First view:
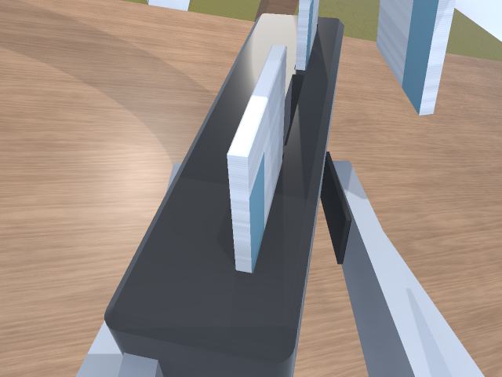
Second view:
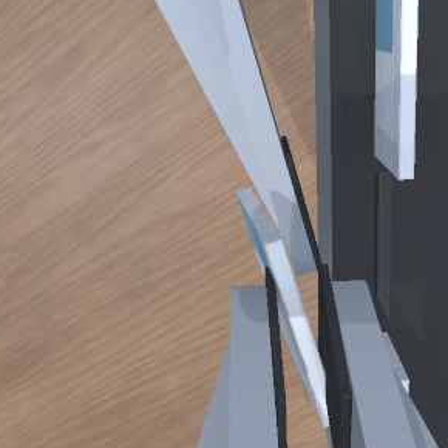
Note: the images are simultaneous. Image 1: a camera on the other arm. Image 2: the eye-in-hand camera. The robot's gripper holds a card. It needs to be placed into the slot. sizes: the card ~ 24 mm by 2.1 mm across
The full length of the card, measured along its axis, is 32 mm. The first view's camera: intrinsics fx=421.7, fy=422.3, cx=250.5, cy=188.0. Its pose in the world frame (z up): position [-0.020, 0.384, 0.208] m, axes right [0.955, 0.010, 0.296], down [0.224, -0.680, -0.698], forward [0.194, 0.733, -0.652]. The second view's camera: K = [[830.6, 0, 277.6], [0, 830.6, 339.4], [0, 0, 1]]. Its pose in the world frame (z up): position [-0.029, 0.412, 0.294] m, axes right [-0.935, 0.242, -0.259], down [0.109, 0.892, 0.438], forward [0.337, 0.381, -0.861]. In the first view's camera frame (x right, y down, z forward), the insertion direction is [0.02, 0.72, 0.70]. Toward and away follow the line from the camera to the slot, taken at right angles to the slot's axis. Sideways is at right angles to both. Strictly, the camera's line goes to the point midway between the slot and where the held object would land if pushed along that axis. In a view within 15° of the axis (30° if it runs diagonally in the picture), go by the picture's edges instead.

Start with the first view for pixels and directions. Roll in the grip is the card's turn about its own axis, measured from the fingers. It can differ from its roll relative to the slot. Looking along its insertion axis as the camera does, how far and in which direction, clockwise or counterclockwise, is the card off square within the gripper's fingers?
It's 15° counterclockwise off square in the fingers.

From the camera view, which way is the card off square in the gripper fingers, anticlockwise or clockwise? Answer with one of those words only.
anticlockwise

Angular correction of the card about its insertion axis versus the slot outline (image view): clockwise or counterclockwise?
clockwise

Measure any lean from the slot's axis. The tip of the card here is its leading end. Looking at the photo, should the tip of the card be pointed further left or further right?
It should be pointed further left.

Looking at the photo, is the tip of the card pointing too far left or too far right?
It's pointing too far right.
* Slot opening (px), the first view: (289, 106)
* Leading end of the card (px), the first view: (401, 76)
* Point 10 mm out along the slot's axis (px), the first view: (292, 57)
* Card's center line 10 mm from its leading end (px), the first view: (408, 17)
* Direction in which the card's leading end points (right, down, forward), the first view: [0.12, 0.73, 0.68]
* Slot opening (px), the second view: (382, 249)
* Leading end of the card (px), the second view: (267, 263)
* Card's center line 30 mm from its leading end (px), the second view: (301, 332)
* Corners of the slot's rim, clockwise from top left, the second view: (374, 172), (391, 172), (389, 320), (373, 321)
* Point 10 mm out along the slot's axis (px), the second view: (392, 266)
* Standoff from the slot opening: 8.7 mm
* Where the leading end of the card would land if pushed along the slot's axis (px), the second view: (265, 248)
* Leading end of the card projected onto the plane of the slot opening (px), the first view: (390, 119)
